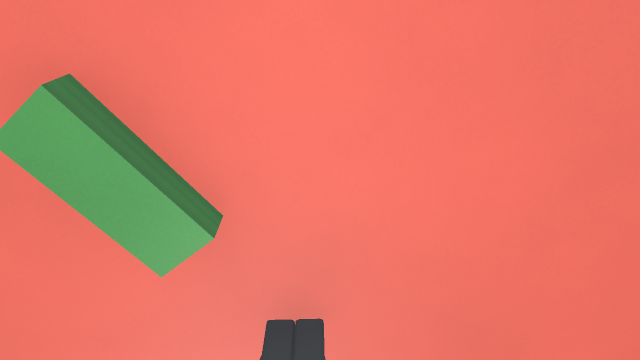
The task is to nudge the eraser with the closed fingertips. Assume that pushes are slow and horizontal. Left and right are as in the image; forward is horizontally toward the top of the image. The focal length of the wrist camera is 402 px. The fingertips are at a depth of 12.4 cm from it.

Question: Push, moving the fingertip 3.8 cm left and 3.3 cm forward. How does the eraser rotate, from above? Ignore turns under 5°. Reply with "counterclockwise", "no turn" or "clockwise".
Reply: clockwise
